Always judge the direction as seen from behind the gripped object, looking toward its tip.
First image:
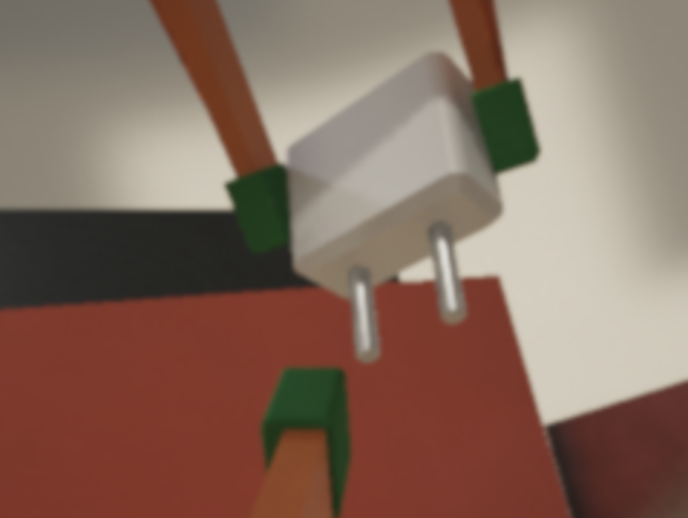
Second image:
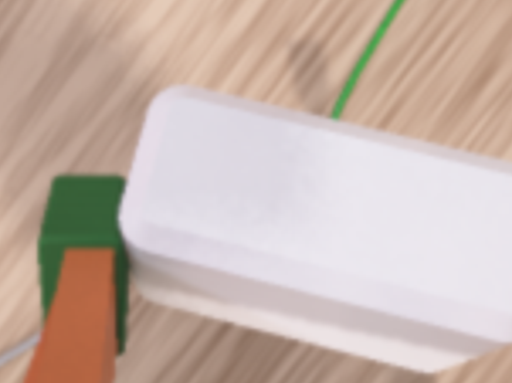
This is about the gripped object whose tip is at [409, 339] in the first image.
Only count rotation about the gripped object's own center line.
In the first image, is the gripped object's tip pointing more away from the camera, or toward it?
Toward

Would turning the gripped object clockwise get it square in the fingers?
No
